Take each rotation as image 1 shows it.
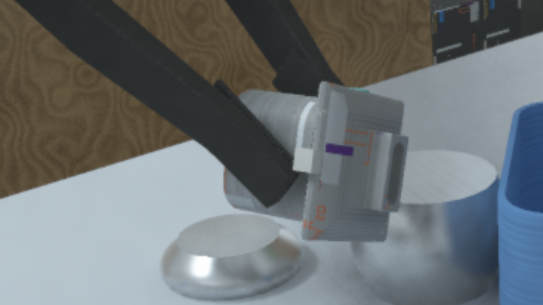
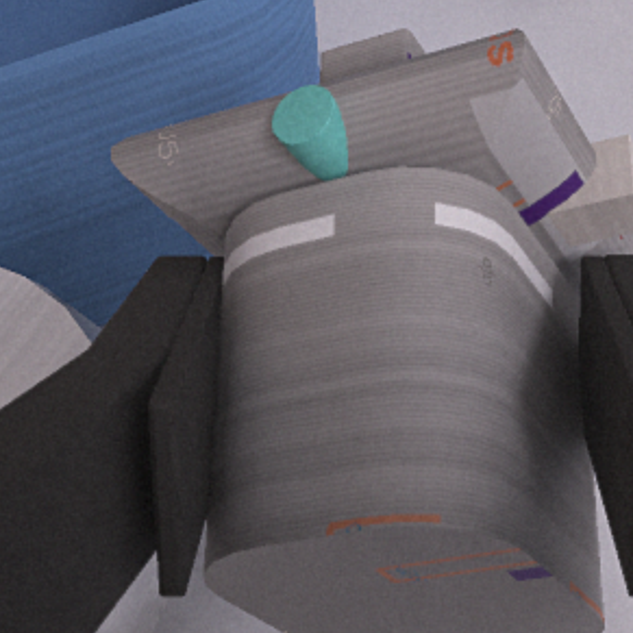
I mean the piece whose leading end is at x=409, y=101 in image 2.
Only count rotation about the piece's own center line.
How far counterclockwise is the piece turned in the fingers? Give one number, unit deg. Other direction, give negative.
-24
